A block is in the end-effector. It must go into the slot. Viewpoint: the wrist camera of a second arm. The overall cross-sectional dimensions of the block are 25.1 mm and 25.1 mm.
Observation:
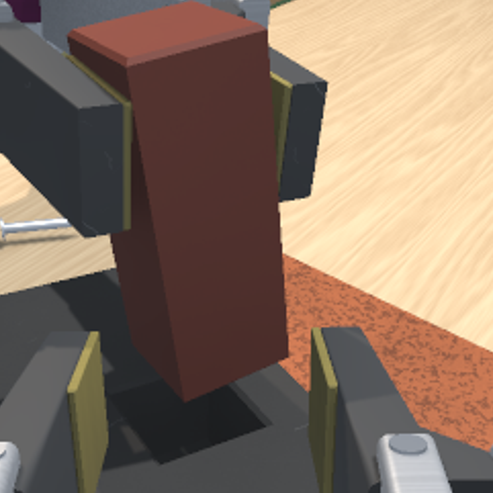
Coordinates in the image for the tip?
(209, 354)
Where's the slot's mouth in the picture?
(186, 406)
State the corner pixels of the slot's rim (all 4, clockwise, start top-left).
(109, 391), (209, 360), (266, 423), (160, 461)
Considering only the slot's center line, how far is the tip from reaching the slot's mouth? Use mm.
13 mm
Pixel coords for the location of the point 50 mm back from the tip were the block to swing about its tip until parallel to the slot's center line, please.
(215, 126)
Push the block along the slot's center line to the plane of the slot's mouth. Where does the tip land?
(208, 400)
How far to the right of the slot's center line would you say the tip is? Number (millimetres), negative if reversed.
5
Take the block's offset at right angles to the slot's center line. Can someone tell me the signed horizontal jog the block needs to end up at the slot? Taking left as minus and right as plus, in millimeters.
-5 mm
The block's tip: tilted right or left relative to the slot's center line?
right
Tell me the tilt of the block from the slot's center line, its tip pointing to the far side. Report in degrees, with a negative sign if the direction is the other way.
-0.3
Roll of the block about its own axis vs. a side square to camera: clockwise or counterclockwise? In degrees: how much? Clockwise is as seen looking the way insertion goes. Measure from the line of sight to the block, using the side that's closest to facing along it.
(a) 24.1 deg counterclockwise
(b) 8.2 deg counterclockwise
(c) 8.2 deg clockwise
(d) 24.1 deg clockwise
a
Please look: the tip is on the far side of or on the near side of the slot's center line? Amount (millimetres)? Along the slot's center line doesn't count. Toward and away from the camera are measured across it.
far side, 3 mm
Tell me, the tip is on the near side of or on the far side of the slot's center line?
far side
